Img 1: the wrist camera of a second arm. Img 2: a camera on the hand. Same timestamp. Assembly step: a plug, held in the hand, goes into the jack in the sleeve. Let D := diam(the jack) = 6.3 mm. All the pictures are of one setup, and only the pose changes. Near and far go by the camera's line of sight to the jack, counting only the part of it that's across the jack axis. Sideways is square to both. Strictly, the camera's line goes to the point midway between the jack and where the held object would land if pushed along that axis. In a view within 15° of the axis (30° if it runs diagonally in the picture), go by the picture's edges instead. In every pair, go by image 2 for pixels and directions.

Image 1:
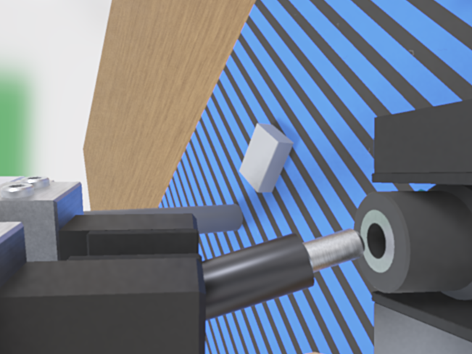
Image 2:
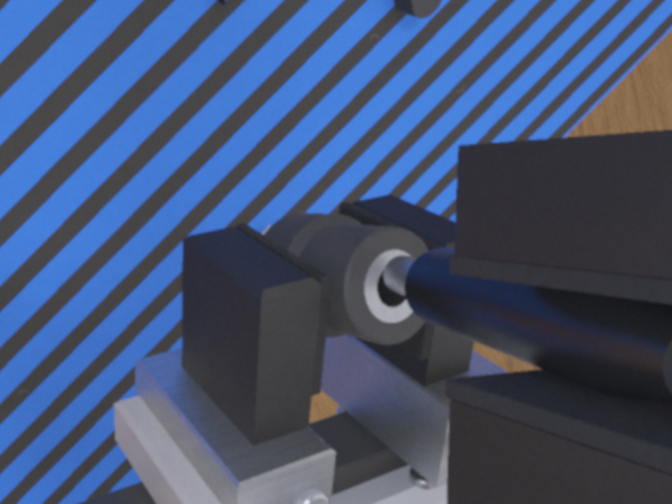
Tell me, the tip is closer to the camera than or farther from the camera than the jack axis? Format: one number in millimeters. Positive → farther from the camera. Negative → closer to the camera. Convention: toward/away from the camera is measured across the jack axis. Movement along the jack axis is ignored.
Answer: -1
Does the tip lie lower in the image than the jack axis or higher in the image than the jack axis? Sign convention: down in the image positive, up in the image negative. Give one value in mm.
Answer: -2
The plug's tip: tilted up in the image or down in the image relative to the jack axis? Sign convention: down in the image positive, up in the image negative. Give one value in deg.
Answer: -4.5
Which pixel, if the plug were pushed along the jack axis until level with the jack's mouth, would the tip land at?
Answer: (389, 272)
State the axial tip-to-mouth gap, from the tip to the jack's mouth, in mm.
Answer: 2

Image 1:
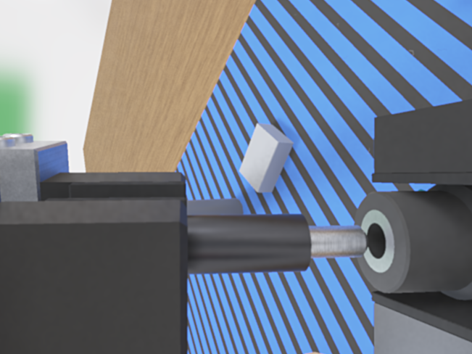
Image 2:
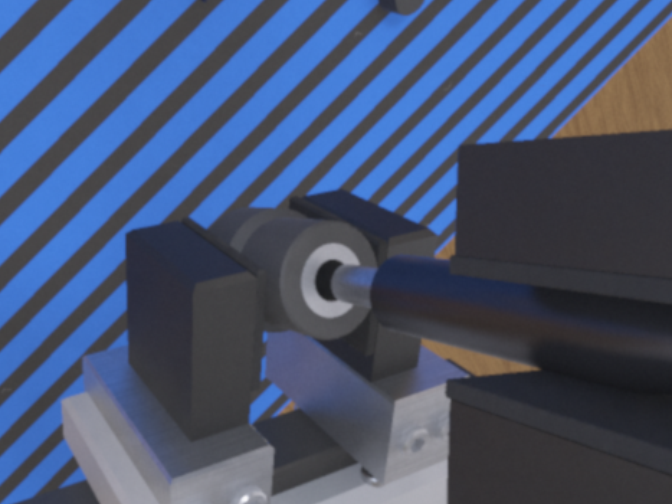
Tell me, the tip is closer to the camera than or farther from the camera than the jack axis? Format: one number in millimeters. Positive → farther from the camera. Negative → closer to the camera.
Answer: 0
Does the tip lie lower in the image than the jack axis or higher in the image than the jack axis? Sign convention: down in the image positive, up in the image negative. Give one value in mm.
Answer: 0
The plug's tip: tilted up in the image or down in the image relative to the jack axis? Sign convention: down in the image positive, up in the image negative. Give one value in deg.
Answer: 0.0
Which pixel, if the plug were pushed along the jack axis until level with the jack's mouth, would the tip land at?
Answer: (332, 280)
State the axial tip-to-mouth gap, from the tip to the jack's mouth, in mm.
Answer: 3

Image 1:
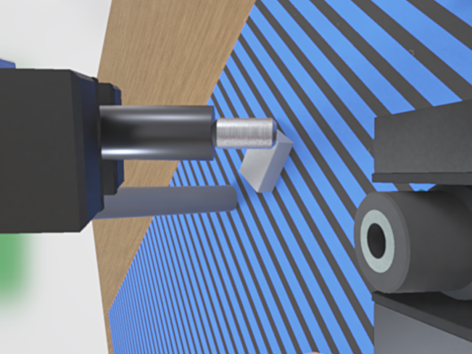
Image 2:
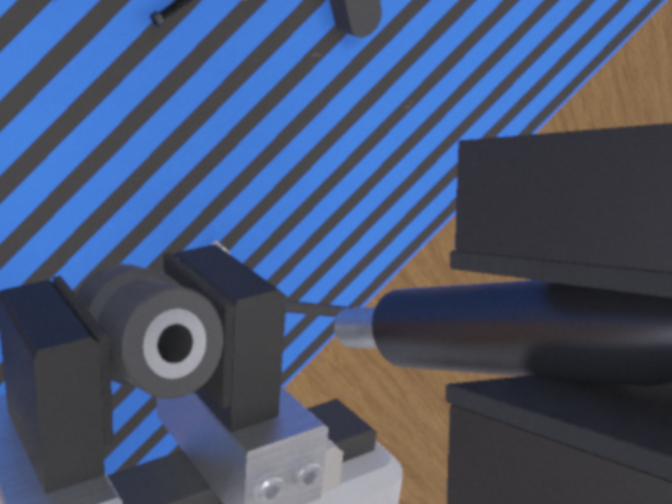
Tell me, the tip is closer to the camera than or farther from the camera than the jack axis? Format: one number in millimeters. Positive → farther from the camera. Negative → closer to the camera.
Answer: 16
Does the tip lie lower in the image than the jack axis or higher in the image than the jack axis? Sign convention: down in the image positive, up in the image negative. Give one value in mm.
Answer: -11
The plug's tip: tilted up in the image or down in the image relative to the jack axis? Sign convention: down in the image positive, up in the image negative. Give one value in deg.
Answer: 9.4
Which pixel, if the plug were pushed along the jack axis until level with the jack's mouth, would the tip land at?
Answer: (276, 308)
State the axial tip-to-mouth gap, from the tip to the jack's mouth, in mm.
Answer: 18

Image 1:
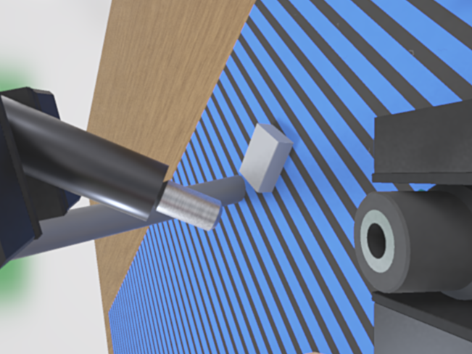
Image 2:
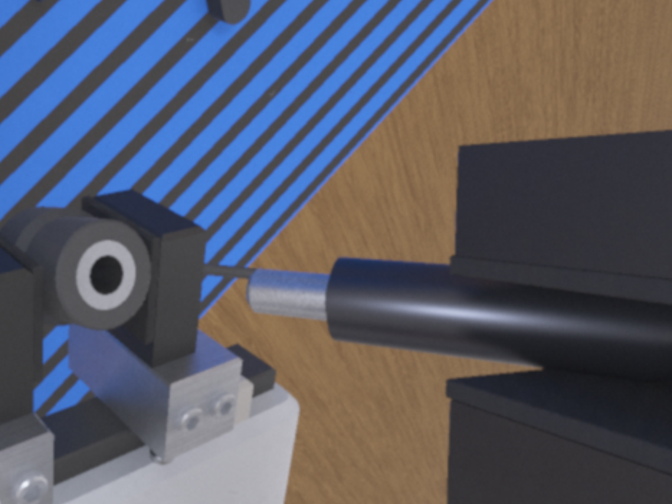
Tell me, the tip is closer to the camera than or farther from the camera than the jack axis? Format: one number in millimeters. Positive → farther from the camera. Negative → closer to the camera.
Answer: 4
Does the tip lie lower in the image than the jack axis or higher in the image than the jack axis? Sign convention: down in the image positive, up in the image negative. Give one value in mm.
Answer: -2
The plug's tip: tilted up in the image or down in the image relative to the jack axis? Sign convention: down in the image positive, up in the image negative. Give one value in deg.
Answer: 4.3
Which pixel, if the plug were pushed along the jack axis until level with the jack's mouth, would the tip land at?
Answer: (129, 268)
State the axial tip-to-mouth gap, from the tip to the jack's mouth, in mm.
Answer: 28
